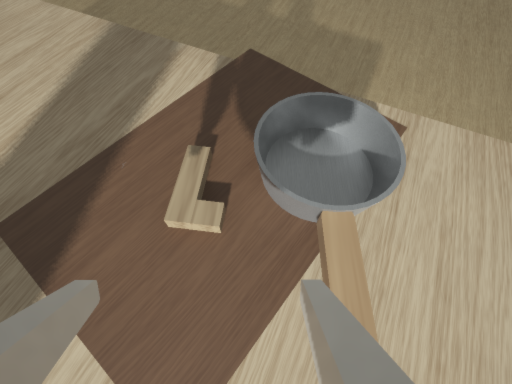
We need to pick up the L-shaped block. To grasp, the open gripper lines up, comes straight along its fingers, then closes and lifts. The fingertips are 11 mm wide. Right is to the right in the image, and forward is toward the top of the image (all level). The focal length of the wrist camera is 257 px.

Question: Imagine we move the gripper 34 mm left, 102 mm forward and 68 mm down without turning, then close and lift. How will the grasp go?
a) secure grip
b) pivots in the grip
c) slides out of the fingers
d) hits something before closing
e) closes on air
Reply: a

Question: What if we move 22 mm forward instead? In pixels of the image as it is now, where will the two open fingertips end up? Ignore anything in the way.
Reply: (113, 238) and (296, 238)

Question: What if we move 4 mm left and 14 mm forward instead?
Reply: (100, 255) and (289, 254)

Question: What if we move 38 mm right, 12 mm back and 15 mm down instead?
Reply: (195, 325) and (383, 323)

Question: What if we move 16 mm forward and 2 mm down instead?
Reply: (112, 251) and (296, 251)
